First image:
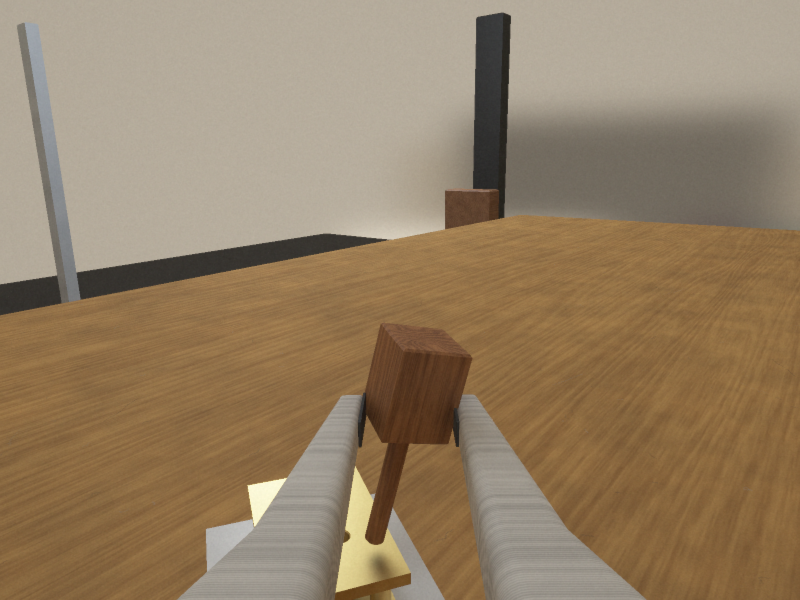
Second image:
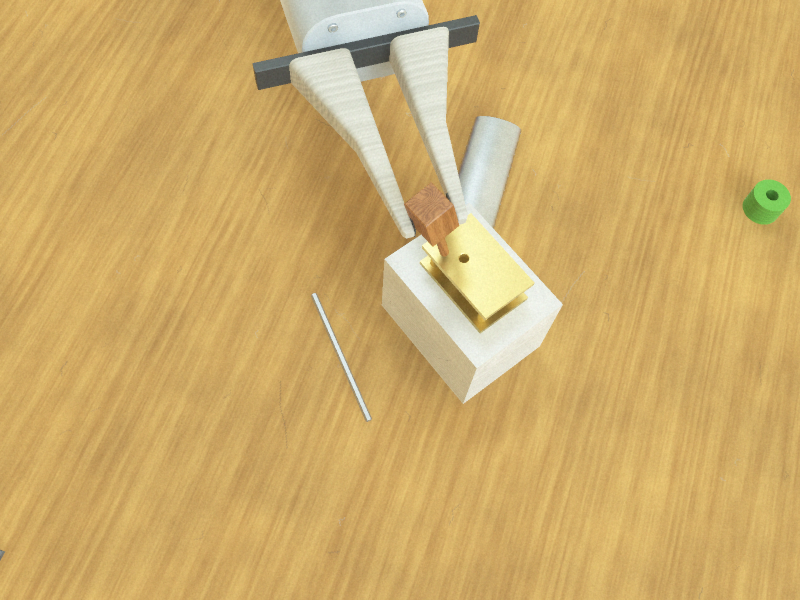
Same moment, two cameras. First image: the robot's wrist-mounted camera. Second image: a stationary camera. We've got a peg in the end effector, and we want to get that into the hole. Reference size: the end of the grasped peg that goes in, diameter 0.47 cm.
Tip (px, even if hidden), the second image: [444, 252]
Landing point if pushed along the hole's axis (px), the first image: [374, 548]
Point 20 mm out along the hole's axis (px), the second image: [468, 238]
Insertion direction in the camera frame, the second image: [-0.04, 0.42, 0.91]
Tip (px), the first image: [374, 539]
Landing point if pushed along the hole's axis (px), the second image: [444, 254]
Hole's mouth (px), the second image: [463, 258]
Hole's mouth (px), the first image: [339, 536]
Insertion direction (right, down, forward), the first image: [0.01, 0.97, 0.25]
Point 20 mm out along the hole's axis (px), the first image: [336, 462]

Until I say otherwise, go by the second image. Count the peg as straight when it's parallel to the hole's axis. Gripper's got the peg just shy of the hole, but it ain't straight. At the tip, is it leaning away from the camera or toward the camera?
Away

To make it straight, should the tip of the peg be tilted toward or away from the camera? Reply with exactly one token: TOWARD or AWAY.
TOWARD
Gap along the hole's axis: 0.2 cm

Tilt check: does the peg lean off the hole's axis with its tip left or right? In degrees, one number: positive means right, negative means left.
12

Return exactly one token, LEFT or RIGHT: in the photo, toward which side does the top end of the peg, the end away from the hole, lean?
LEFT
